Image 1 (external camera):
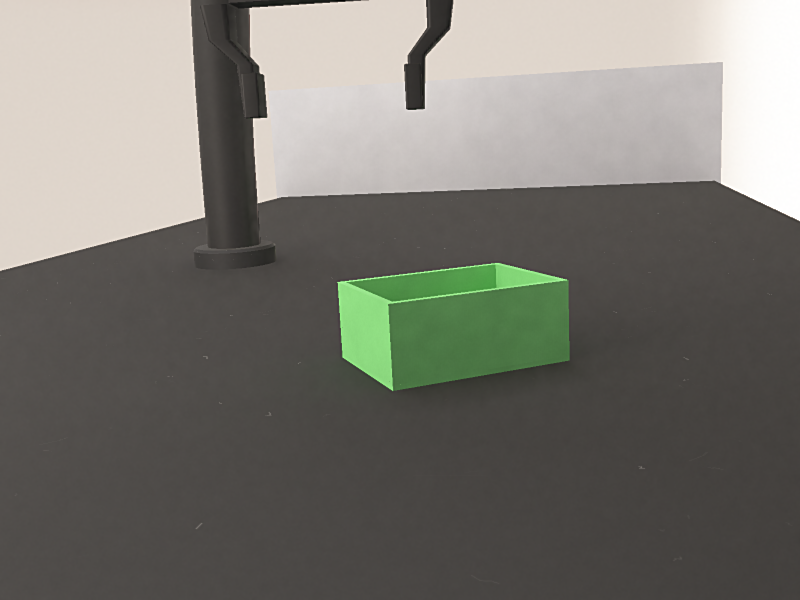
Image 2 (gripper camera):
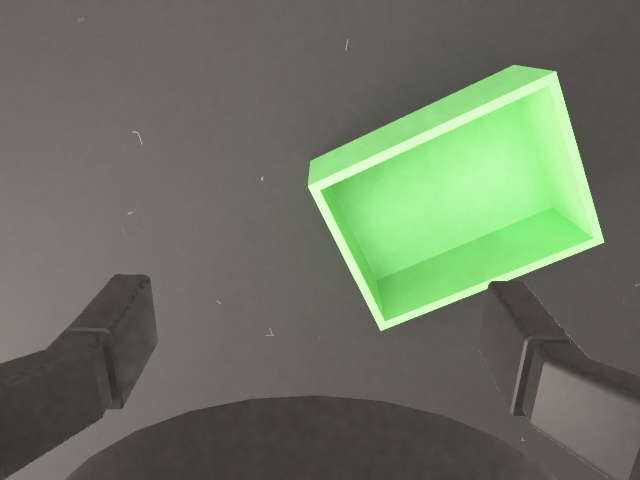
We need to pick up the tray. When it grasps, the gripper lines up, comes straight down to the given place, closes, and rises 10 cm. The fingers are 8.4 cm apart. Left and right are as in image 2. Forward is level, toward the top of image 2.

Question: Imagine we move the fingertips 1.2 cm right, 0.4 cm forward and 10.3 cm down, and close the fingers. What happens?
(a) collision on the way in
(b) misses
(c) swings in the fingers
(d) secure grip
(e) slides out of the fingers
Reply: d

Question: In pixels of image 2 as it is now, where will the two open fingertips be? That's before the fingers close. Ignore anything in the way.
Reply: [254, 183] and [442, 186]

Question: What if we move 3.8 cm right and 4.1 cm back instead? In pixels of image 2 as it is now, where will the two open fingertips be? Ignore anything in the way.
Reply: [305, 435] and [598, 441]

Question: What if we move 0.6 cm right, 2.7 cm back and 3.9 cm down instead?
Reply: [216, 320] and [456, 324]

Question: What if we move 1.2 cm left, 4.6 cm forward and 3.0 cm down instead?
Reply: [124, 110] and [427, 115]

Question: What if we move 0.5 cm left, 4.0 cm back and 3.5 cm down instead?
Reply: [186, 357] and [424, 362]

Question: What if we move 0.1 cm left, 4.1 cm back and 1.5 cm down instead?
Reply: [182, 397] and [447, 401]

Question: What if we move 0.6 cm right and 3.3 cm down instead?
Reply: [207, 257] and [471, 262]

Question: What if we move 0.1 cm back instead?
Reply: [155, 312] and [481, 318]
